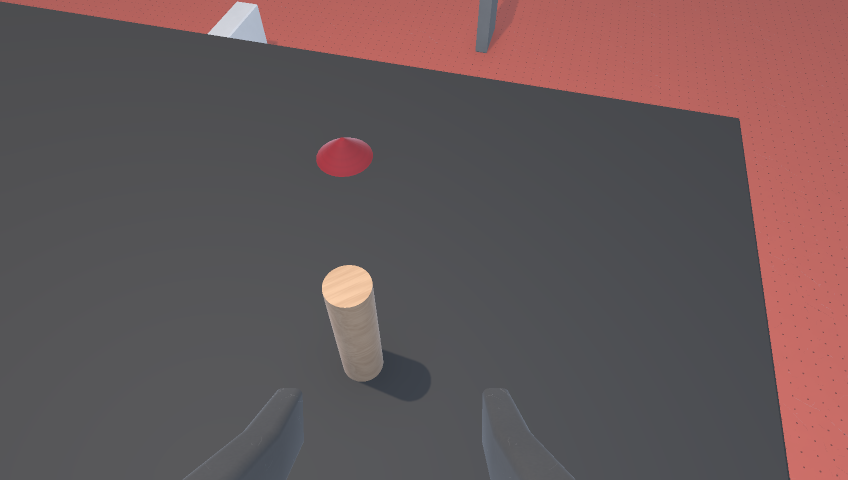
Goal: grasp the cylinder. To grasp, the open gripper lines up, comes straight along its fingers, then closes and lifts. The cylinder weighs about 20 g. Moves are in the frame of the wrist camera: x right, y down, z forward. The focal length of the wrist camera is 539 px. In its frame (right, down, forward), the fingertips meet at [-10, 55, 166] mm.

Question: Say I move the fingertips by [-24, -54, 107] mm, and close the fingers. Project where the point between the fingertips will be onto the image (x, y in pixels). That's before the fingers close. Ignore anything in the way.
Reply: [358, 240]

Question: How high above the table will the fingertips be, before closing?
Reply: 70 mm

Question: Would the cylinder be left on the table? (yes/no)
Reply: yes
